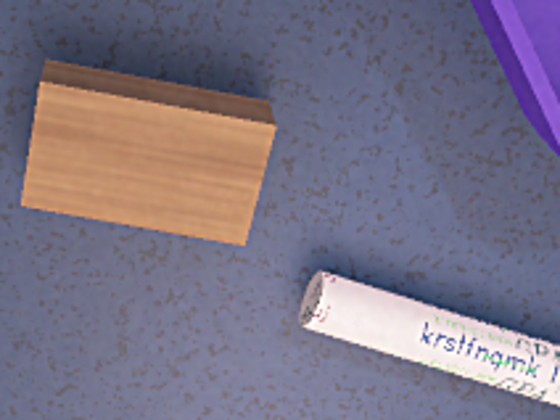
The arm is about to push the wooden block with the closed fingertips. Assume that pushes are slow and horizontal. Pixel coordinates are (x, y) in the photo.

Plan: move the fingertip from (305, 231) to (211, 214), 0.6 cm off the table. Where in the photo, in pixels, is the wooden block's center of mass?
(145, 152)

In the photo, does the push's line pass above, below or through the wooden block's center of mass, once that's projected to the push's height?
Below it

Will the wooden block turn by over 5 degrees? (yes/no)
yes
